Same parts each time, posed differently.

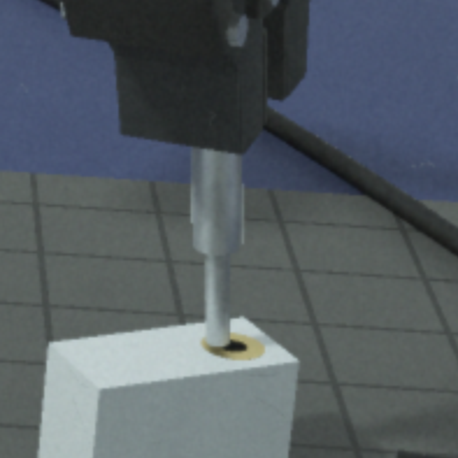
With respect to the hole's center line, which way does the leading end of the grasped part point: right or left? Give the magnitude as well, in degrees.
right, 5.6 deg

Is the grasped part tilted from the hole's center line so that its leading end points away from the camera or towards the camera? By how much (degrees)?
away, 6.6 deg

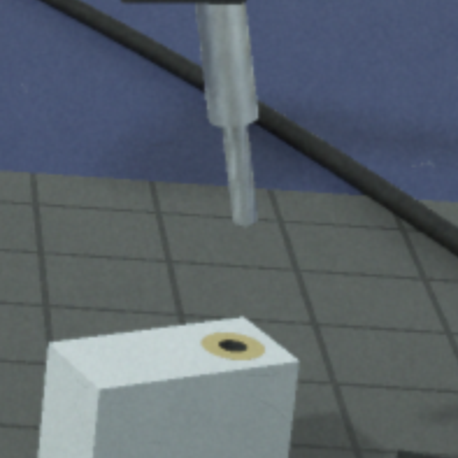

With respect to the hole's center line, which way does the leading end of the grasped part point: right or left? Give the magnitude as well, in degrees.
right, 12.0 deg

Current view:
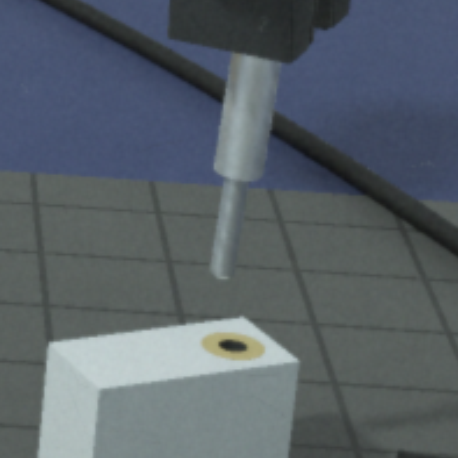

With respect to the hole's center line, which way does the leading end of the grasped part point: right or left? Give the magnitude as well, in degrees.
left, 2.7 deg

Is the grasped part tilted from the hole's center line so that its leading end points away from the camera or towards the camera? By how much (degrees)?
away, 0.8 deg

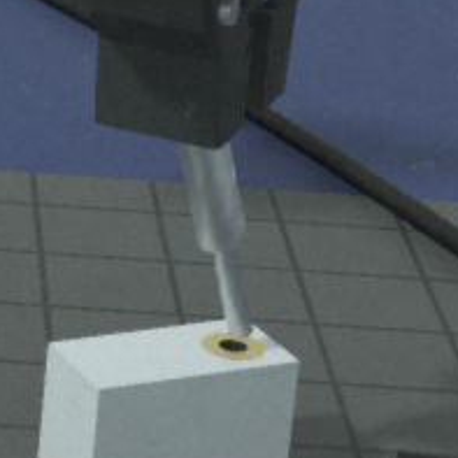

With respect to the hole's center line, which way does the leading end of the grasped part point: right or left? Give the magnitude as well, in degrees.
right, 14.7 deg

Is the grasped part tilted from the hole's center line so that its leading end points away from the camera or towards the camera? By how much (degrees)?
away, 10.4 deg

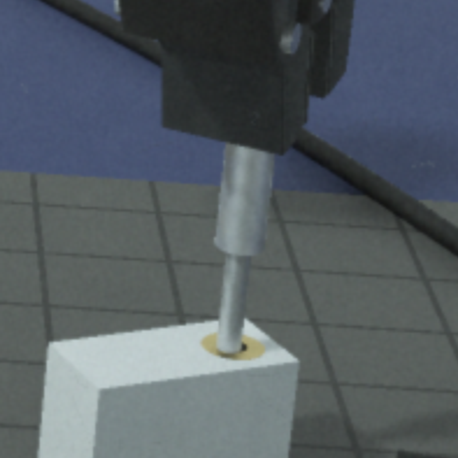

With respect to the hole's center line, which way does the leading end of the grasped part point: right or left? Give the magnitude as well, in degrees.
0.0 deg

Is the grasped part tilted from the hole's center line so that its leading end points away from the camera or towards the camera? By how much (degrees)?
0.0 deg

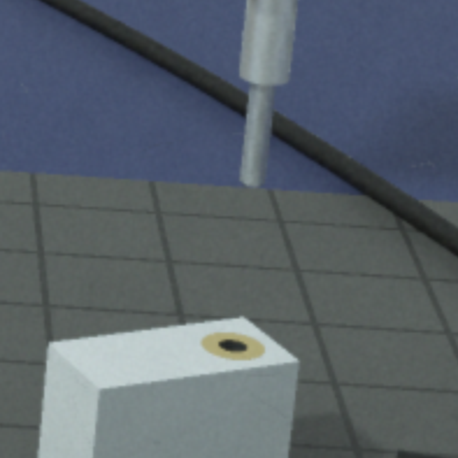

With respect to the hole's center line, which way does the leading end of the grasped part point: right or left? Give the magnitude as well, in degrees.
0.0 deg

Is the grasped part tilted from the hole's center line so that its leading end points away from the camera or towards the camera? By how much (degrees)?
0.0 deg
